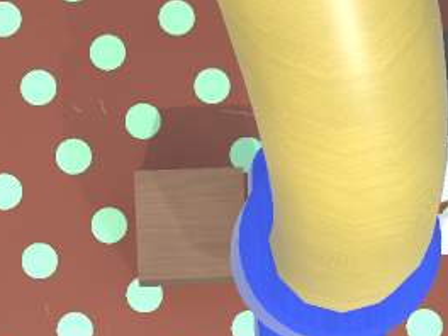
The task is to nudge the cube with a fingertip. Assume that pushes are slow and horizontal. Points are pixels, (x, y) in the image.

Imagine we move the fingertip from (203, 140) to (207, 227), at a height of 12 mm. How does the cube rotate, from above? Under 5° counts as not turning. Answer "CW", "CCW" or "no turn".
CW
